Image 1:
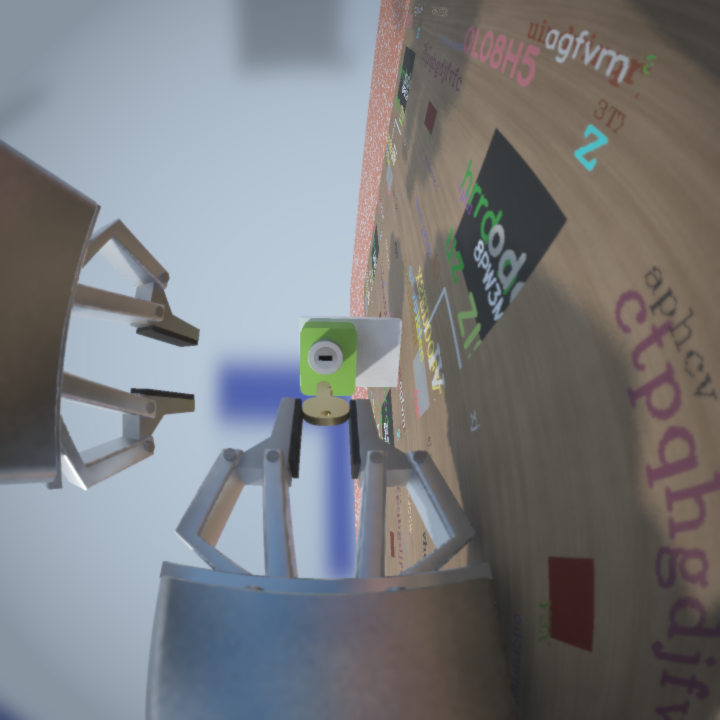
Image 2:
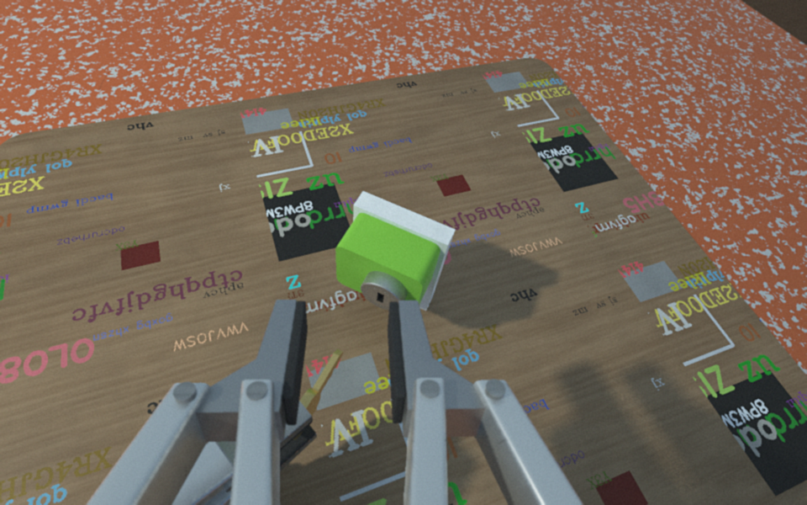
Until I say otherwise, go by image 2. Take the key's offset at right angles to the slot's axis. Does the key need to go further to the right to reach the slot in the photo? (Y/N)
Y

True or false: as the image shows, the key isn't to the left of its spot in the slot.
False

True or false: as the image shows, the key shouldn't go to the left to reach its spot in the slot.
True

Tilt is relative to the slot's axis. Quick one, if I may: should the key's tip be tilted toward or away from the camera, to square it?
Away
